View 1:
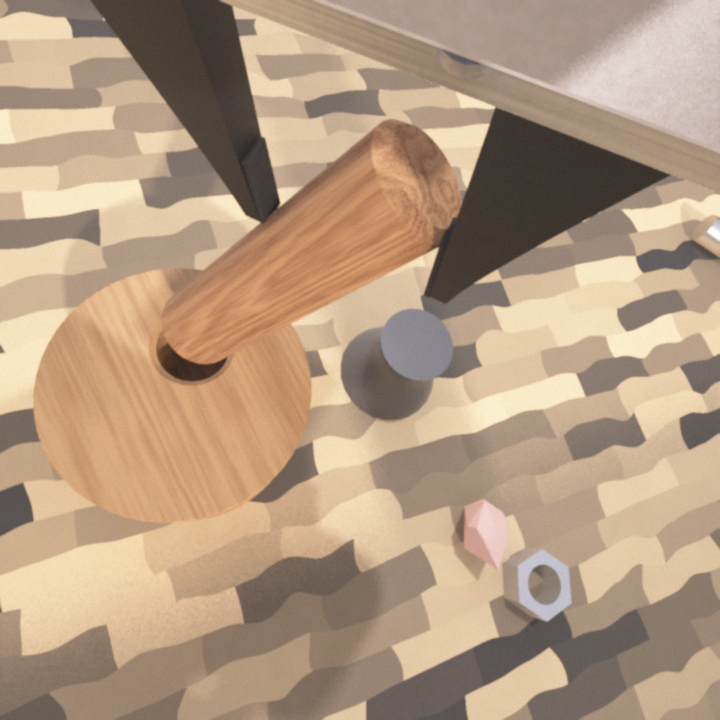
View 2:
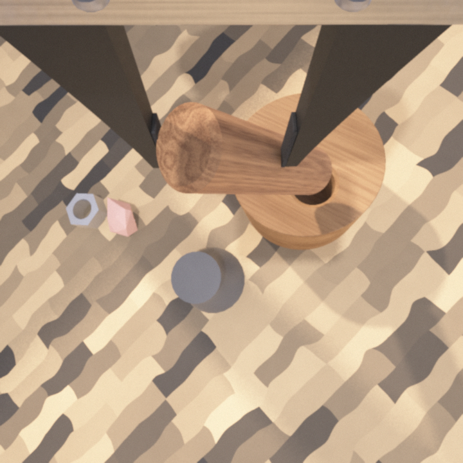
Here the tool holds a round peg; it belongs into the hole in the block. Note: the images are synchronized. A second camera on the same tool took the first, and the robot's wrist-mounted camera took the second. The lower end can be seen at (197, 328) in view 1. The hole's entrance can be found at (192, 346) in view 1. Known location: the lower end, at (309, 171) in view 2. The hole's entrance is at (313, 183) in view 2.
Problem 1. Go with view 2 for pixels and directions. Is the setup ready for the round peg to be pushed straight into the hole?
Not yet. Swing the round peg's tail end 21° right and 21° farther from the camera, pivoting on its lower end. Move the round peg 3 mm right and 1 mm farther from the camera. Then push it straight in.
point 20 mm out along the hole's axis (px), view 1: (186, 324)
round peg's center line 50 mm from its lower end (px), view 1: (292, 265)
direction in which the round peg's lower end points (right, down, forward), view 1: [-0.68, 0.24, 0.69]
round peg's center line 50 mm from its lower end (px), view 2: (259, 162)
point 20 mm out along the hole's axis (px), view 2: (316, 169)
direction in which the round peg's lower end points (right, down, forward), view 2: [0.57, -0.10, 0.81]
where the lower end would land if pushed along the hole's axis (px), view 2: (307, 184)
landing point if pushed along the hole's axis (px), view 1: (202, 349)
